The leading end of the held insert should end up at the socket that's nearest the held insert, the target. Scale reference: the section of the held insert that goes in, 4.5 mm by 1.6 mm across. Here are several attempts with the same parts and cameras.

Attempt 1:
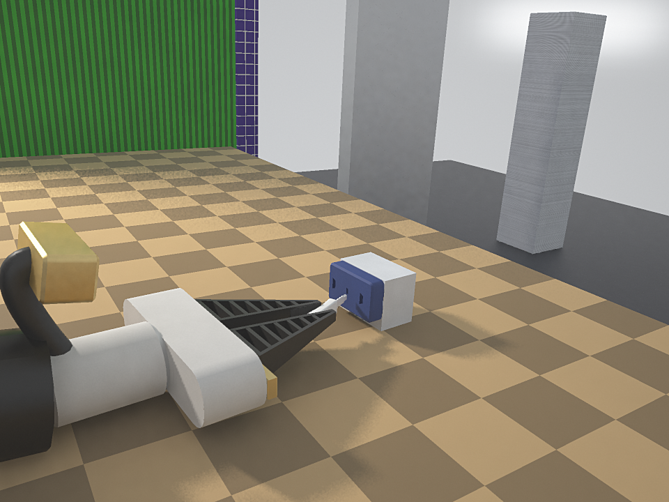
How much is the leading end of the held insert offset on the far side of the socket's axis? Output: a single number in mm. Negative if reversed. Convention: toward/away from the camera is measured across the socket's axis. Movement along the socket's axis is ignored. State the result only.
-2.3
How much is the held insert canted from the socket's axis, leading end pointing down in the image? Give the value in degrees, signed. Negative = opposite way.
-12
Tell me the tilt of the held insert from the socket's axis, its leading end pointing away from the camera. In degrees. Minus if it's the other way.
20
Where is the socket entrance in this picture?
(347, 291)

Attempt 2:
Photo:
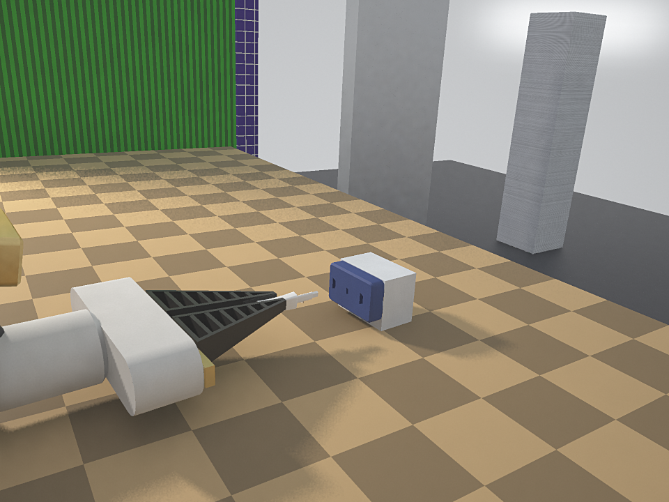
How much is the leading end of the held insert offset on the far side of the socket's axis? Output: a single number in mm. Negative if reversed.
-4.1
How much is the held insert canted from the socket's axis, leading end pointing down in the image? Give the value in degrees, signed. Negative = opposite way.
-1
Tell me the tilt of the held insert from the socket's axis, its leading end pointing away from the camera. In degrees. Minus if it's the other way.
-2
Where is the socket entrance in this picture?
(347, 291)

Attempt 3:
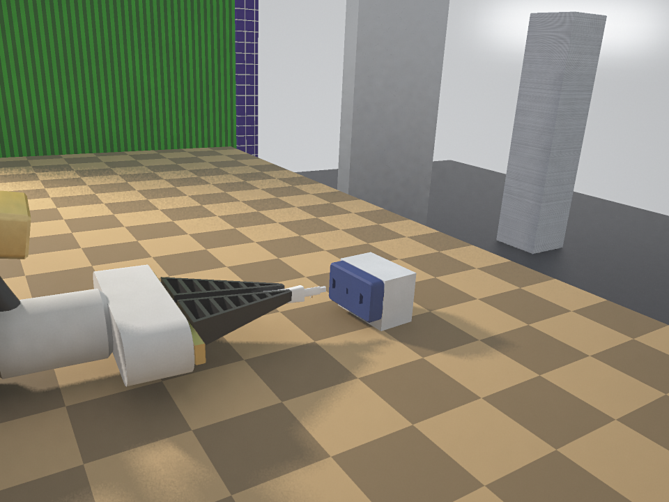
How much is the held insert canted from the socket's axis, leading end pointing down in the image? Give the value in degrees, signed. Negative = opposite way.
4
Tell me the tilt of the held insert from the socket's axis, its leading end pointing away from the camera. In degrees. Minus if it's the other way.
-7
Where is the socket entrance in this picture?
(347, 291)

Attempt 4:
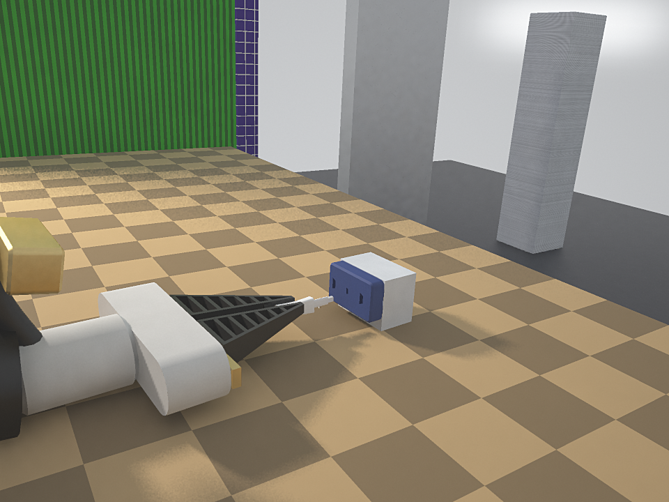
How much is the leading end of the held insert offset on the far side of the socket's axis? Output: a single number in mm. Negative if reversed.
3.8
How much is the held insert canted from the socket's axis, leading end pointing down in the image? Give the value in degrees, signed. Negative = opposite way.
0
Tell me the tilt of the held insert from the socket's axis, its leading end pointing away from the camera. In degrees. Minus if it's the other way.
0
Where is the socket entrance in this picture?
(347, 291)

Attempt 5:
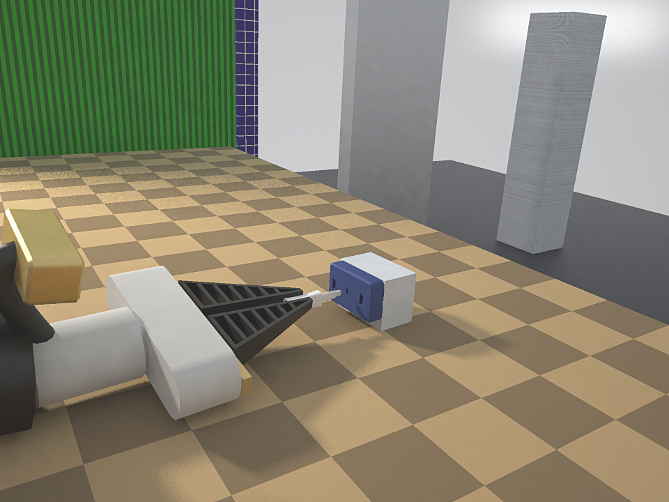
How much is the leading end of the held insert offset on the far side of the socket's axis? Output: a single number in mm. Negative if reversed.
-0.2
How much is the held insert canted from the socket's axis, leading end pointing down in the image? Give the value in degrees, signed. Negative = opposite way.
0
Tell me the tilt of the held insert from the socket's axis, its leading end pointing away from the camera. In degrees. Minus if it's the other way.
0
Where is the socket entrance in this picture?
(347, 291)

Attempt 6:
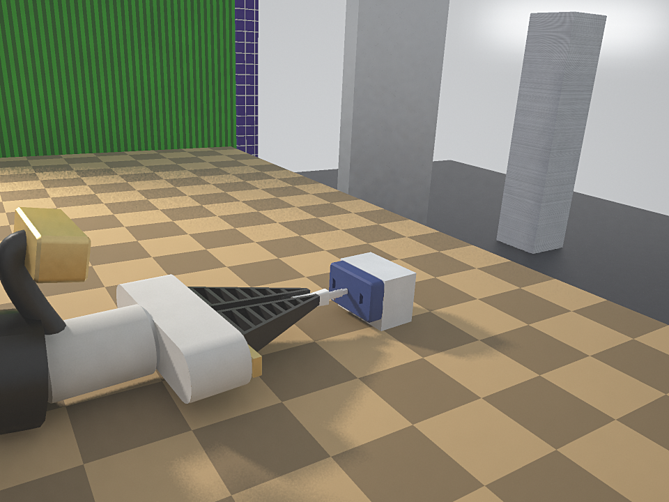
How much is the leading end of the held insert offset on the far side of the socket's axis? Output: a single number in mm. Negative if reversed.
0.0
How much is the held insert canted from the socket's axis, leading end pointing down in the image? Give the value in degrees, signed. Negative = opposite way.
0
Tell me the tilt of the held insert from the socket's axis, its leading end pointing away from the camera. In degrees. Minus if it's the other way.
0
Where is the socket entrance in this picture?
(347, 291)
